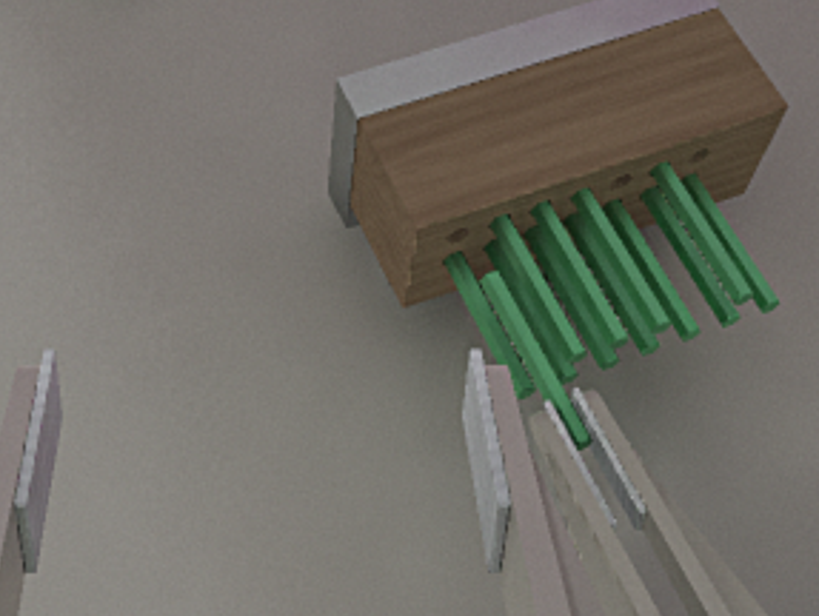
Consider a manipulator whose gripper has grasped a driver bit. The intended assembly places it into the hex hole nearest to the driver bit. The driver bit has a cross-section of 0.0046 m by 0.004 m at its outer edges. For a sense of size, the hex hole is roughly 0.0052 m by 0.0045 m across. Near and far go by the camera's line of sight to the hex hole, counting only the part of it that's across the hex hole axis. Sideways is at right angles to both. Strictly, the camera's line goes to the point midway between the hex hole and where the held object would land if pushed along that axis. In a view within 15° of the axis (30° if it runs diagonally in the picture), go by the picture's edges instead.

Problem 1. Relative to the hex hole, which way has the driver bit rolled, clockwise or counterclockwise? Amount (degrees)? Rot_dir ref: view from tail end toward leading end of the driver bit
Hard to tell from this view: somewhere between 14° clockwise and 41° counterclockwise. A closer look or another angle would help.
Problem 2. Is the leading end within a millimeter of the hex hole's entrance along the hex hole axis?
no
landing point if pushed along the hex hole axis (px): [463, 229]
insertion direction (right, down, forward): [-0.36, -0.82, 0.44]
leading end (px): [489, 277]
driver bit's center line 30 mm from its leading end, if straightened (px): [560, 405]
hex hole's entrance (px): [458, 235]
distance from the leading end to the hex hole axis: 2 mm
